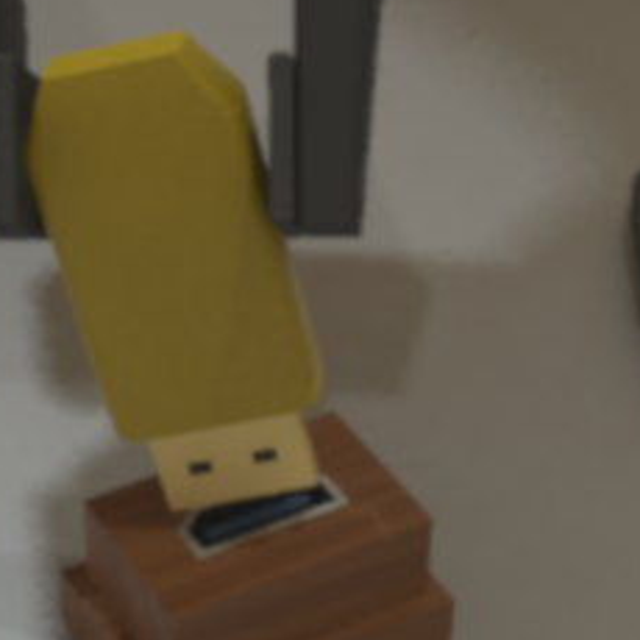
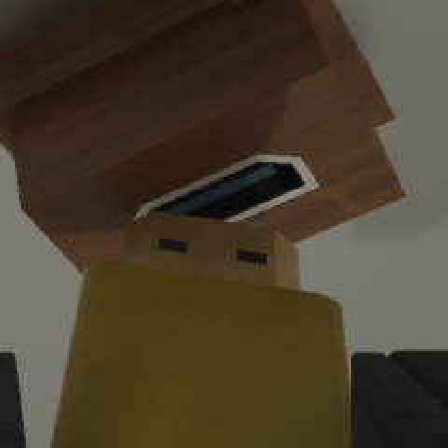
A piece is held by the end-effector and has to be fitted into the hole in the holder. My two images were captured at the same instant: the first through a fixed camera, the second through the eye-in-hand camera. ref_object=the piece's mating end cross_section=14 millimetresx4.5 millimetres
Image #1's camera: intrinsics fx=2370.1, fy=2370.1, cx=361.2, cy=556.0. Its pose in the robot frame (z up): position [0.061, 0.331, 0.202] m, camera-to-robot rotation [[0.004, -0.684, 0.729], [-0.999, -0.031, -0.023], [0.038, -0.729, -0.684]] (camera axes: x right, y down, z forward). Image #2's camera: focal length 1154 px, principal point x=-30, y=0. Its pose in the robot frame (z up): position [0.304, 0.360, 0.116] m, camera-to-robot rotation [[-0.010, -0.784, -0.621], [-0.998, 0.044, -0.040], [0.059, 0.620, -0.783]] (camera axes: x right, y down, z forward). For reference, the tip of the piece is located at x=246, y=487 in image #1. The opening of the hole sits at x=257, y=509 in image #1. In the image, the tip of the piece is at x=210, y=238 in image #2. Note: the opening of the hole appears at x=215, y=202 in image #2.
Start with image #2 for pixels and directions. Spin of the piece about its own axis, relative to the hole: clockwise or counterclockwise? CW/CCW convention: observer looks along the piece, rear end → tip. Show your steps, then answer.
Across its tip, its midline runs from x=126, y=226 to x=297, y=251
Matched to the hole, that would run from x=135, y=262 to x=290, y=213
So it's rolled about 32° clockwise
Answer: Clockwise
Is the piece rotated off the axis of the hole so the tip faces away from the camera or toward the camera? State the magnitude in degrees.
Away, 14 degrees
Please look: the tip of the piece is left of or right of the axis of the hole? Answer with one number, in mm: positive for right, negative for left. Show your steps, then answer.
Tip at x=210, y=238, hole at x=215, y=202
Gap along the axis ≈ 3.4 mm
Pushed straight in, it lands at x=201, y=208
Its miss has a component of 14.8 px left
Scale that way ≈ 11.88 px/mm
Offset = 14.8 / 11.88 = 1.2 mm
Answer: -1.2
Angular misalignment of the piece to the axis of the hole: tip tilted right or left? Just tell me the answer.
Right
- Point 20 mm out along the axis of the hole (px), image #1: x=259, y=343
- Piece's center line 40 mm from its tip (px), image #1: x=126, y=96
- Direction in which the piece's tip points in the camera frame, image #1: [0.23, 0.82, 0.53]
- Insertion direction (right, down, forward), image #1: [-0.04, 0.73, 0.68]
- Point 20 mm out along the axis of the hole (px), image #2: x=278, y=414
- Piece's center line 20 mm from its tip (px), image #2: x=201, y=428
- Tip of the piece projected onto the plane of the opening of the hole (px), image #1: x=246, y=513
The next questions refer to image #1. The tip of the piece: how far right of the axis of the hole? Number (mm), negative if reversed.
-1.1
